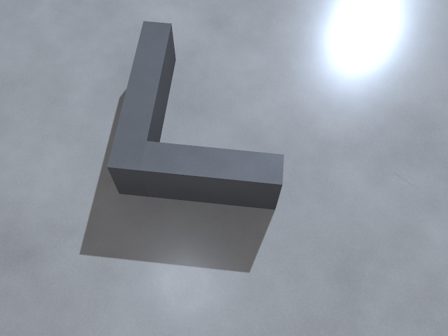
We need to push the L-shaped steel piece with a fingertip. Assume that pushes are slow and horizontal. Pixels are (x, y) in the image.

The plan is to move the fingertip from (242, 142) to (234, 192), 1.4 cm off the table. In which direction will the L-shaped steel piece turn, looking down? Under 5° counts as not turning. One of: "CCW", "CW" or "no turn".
CW
